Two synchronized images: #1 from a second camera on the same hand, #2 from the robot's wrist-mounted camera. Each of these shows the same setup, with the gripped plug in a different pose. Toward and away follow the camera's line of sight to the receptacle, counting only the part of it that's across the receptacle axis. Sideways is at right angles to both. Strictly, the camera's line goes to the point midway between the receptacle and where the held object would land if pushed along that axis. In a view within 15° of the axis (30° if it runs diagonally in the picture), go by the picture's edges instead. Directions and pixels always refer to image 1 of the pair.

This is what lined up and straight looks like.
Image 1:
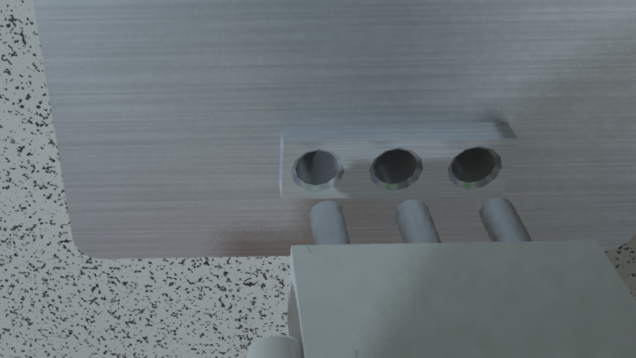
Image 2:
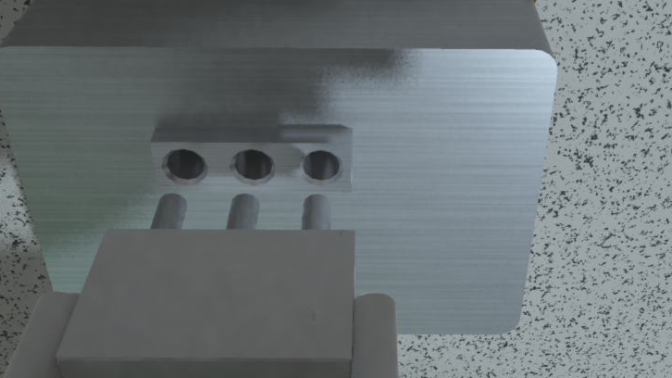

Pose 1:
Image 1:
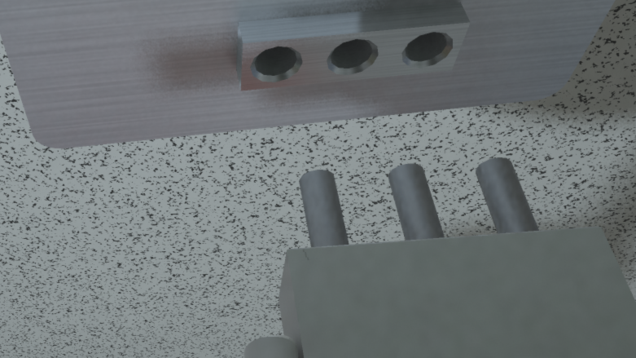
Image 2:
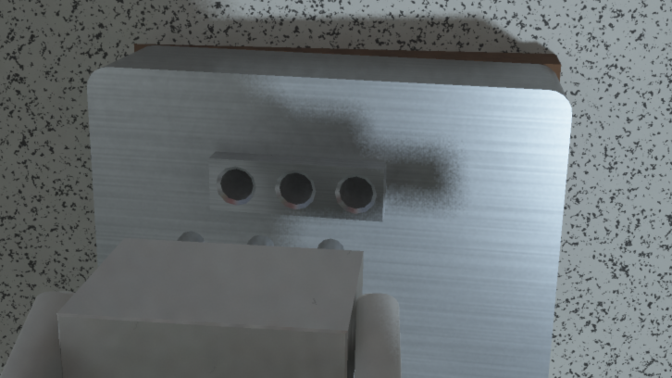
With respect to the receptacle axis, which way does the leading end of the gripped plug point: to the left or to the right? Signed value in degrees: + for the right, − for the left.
+2
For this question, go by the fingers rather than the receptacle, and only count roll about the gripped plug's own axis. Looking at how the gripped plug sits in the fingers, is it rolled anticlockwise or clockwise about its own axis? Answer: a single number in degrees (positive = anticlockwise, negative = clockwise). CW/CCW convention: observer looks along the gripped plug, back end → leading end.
-1
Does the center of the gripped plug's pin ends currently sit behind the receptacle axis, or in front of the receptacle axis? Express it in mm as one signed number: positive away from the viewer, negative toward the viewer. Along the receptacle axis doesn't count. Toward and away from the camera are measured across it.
-1.5
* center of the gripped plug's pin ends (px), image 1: (405, 173)
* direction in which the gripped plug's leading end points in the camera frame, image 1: [-0.08, -0.79, 0.61]

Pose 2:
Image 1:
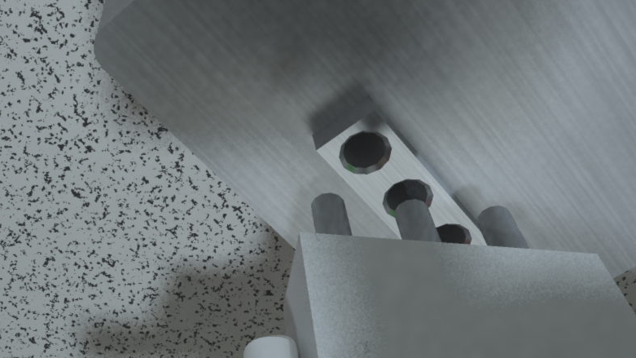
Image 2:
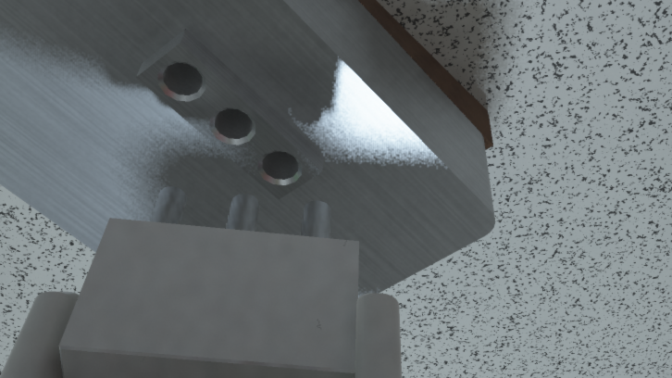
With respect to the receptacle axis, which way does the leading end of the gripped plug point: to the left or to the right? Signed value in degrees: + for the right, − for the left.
+2
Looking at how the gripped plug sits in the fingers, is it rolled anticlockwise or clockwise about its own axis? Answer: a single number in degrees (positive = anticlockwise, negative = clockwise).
-7
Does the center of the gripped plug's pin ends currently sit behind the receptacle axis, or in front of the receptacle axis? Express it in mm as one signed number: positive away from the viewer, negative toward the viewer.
-7.8
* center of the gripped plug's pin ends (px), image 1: (411, 212)
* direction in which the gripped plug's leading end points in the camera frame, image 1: [0.00, -0.54, 0.84]
